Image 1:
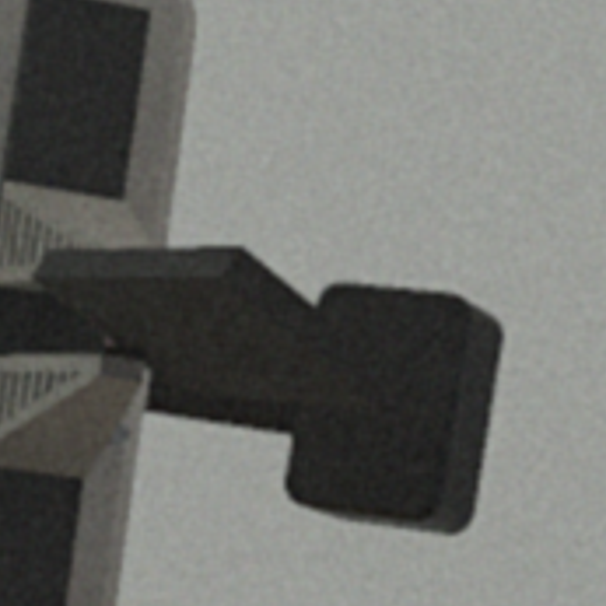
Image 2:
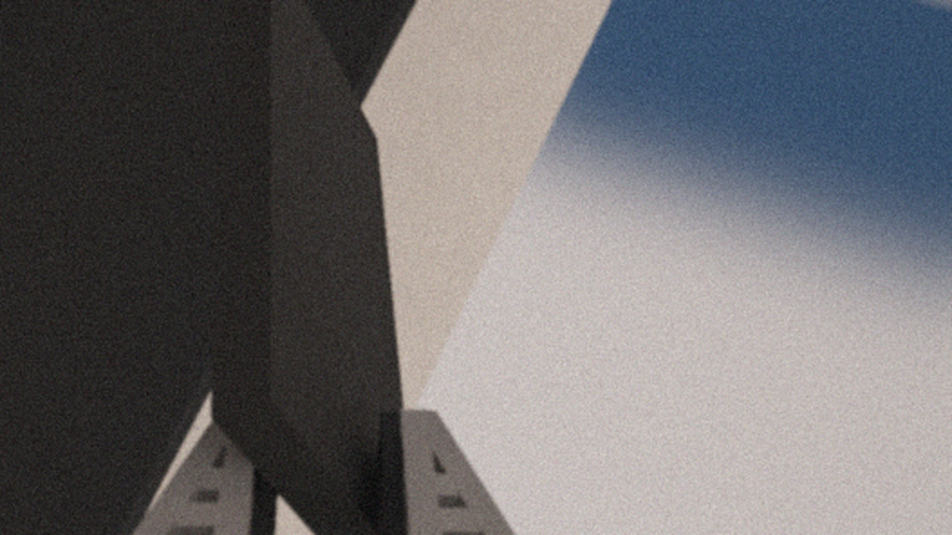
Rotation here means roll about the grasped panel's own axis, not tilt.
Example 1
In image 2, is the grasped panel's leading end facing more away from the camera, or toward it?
Away
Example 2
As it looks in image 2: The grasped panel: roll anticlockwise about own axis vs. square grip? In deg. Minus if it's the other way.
+27
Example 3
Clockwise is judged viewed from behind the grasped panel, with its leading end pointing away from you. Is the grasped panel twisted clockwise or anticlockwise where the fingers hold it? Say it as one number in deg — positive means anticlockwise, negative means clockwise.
+27
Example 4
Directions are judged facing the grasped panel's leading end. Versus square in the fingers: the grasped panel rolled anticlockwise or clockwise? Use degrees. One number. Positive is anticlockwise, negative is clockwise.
-27
